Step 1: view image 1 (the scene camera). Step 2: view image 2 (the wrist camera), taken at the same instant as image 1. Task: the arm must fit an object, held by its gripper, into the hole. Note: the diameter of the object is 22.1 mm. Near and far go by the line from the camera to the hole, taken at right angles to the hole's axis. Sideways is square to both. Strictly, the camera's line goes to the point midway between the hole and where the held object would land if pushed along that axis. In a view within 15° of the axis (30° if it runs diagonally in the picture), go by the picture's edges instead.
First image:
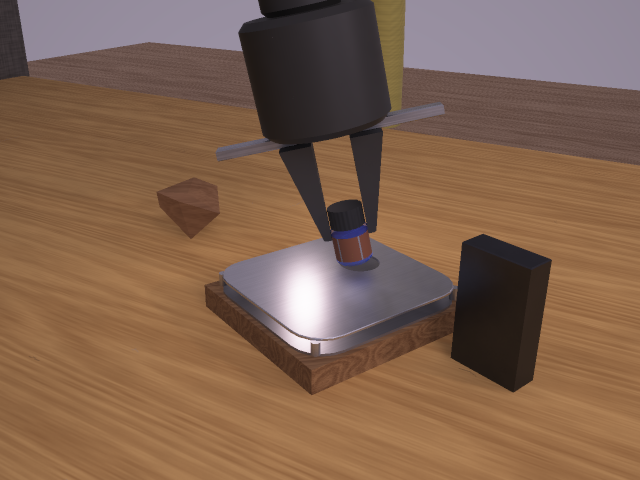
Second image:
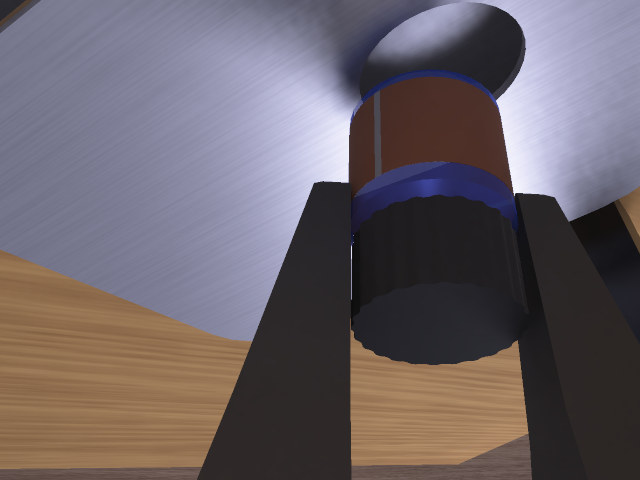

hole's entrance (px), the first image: (359, 262)
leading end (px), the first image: (355, 259)
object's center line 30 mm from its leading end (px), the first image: (345, 214)
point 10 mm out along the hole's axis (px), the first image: (359, 247)
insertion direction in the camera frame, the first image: [-0.01, 0.92, 0.40]
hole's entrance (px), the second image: (442, 73)
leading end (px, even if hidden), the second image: (423, 118)
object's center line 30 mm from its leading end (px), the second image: (435, 289)
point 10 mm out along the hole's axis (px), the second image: (461, 123)
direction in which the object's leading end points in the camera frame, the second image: [0.03, -0.82, 0.58]
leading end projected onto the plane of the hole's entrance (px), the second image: (416, 98)
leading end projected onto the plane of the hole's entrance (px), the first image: (354, 265)
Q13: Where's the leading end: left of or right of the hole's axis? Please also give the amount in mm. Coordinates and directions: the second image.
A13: left, 5 mm
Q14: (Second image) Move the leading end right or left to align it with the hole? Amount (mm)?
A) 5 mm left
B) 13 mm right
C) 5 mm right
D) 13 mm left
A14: C
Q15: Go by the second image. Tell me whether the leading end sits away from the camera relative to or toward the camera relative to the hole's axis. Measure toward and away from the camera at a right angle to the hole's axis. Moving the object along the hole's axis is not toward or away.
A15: away
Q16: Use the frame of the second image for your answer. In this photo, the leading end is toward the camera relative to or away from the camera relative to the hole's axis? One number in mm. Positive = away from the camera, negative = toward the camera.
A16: 3
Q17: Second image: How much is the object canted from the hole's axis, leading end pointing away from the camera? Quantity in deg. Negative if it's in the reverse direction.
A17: 7.3
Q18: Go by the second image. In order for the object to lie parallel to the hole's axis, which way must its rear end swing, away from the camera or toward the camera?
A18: away
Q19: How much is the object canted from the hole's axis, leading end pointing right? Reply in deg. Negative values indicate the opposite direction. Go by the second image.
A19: 9.9
